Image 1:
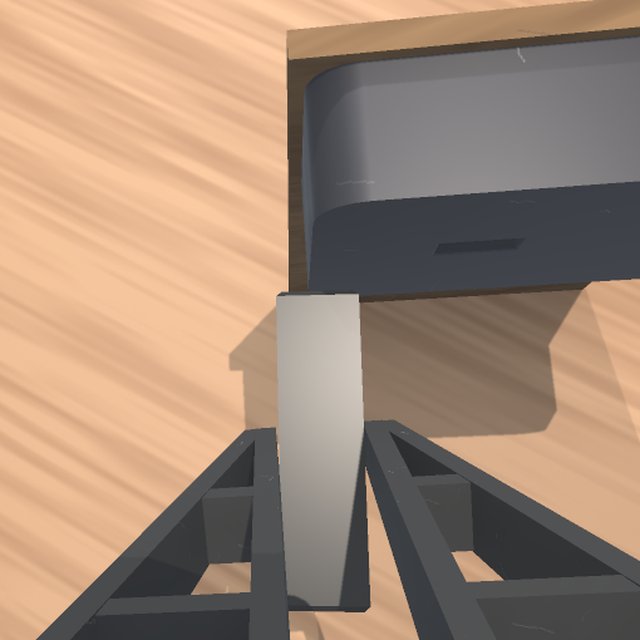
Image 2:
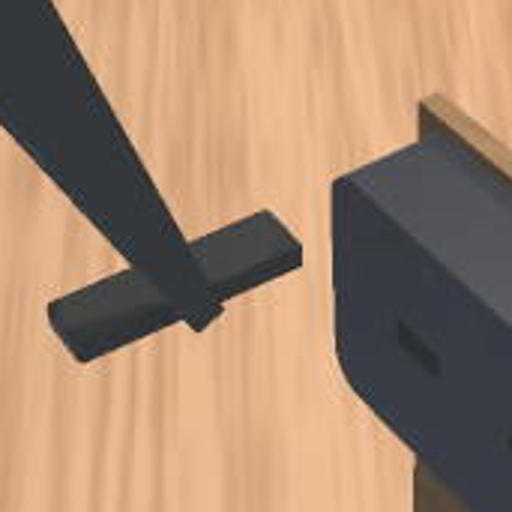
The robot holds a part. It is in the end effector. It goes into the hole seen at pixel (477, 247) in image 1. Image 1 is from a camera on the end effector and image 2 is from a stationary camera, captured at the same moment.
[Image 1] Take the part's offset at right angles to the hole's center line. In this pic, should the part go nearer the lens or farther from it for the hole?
Farther
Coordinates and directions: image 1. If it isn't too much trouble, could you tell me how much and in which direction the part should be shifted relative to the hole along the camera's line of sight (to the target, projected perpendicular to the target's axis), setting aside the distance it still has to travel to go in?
16 mm away from the camera
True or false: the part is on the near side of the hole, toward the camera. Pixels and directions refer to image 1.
True
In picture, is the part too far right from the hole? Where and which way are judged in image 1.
No
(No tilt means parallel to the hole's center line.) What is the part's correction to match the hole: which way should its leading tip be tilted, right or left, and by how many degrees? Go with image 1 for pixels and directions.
Left, 2.2 degrees
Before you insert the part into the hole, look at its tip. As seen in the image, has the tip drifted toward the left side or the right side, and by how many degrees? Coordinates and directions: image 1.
The right side, 2.2 degrees
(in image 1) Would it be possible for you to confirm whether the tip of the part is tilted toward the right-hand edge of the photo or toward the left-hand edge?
It is tilted toward the right-hand edge.
